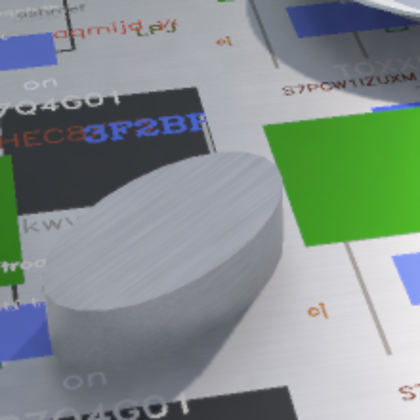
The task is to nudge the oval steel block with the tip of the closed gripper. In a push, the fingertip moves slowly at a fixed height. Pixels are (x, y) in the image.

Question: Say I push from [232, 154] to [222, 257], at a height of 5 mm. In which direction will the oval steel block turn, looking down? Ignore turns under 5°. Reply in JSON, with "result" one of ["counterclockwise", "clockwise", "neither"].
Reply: {"result": "clockwise"}

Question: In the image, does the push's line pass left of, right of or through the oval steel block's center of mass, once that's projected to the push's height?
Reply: Right of it

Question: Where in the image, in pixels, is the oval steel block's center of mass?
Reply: [169, 256]
